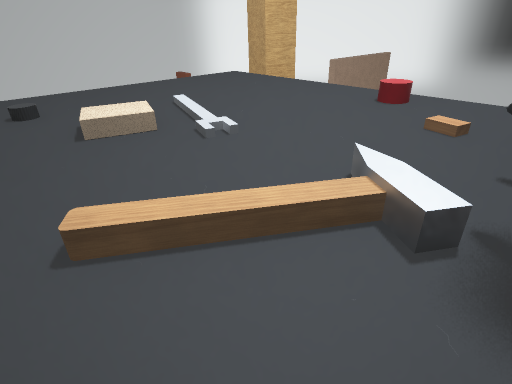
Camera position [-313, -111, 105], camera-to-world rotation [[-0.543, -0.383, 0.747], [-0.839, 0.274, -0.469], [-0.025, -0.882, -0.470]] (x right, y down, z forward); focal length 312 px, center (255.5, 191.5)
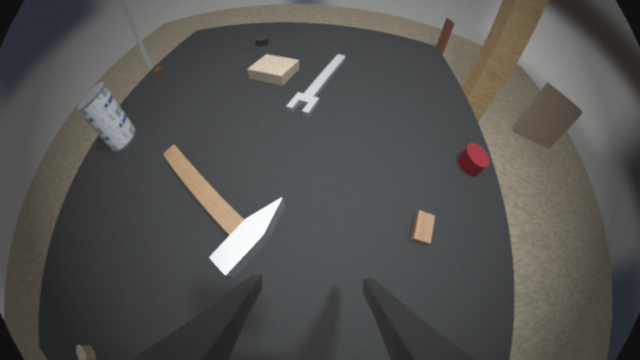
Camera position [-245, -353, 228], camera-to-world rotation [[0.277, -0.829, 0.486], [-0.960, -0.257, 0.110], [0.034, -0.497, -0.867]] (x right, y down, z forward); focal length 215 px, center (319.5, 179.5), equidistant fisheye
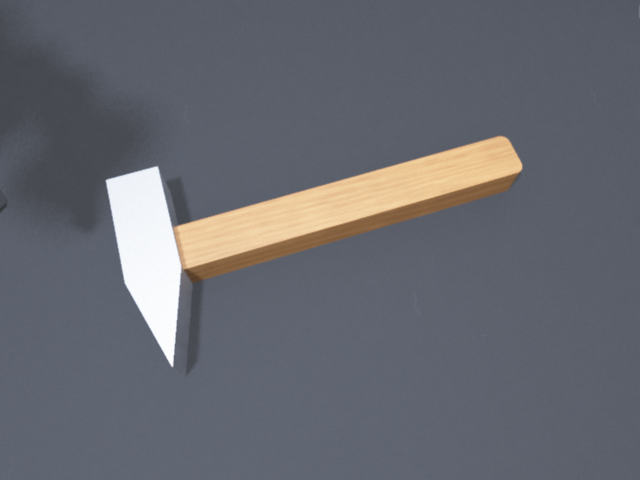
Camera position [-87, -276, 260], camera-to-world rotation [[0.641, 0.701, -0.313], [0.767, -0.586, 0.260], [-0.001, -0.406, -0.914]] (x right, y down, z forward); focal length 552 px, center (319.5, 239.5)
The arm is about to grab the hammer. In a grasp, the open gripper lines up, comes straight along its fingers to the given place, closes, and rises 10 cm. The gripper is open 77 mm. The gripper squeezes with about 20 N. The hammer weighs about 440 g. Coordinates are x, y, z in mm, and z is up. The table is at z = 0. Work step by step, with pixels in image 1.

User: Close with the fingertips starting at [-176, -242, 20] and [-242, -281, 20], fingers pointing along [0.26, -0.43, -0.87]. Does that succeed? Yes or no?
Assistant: Open fingertips: [312, 172] and [447, 194]
Their height above the table: 20 mm
Way in: a finger hits the hammer at [452, 194].
Answer: No
